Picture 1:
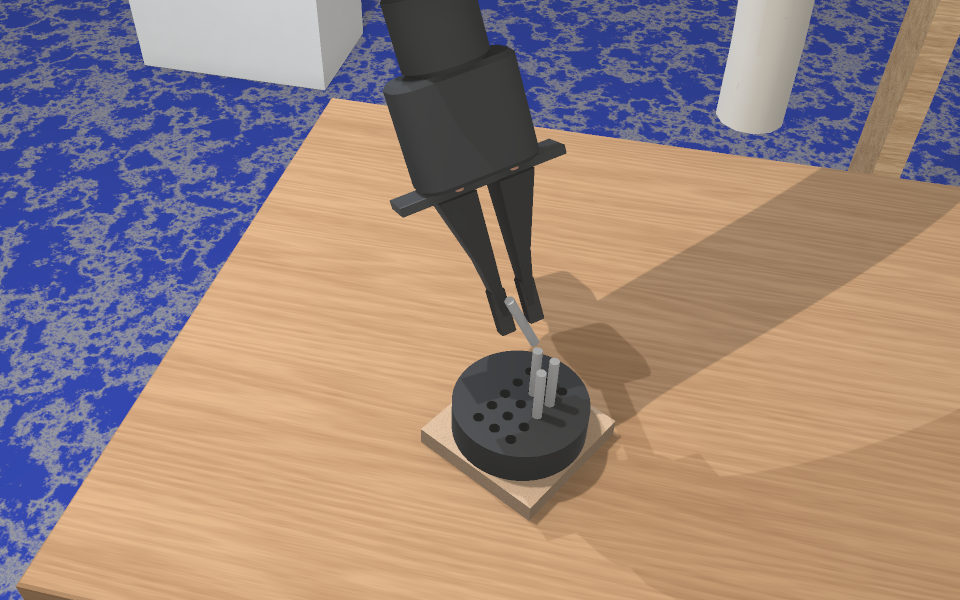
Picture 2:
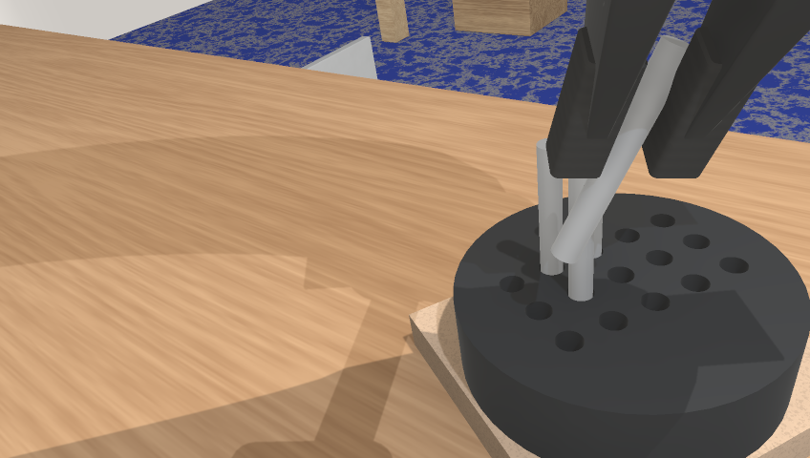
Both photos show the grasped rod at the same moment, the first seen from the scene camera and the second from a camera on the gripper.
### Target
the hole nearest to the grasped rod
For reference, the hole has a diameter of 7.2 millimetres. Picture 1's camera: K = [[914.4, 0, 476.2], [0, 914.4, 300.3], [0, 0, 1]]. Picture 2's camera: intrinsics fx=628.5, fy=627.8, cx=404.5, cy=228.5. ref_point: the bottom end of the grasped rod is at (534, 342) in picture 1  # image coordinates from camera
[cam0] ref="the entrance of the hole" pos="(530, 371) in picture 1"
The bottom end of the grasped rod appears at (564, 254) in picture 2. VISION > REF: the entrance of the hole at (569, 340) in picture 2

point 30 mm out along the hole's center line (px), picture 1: (533, 339)
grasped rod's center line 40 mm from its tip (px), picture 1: (514, 308)
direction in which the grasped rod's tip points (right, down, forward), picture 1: [0.36, 0.55, 0.76]
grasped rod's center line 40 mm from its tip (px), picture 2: (653, 88)
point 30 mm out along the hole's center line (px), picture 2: (569, 241)
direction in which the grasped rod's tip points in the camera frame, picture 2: [-0.28, 0.79, 0.54]
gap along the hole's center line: 26.8 mm
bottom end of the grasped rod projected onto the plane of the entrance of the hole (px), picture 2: (564, 342)
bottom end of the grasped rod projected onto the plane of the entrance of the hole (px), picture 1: (531, 370)
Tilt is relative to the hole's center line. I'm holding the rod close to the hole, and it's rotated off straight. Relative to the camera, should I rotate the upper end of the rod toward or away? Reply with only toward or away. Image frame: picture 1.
away
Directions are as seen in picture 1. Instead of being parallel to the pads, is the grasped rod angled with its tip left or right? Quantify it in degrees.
right, 16°
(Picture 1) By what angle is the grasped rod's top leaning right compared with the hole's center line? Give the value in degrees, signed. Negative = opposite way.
-21
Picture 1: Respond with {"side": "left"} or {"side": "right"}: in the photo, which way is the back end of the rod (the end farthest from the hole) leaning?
{"side": "left"}
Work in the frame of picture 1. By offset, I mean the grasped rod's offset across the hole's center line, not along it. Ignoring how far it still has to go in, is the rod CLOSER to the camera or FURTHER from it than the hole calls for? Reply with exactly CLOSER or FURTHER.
FURTHER
